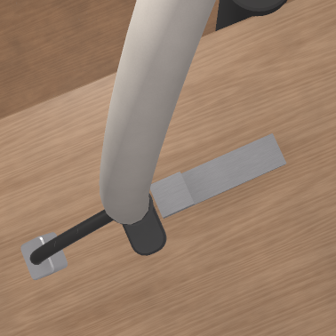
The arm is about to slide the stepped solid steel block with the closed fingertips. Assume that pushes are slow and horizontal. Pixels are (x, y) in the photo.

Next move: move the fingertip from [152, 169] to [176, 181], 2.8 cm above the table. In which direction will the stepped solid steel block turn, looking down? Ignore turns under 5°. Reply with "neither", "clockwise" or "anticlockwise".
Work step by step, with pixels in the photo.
In the photo, it goes mostly right.
The center of mass is at [201, 182].
The push's line passes below the center of mass.
Pushing right, below the center of mass, turns it counterclockwise.
Answer: anticlockwise
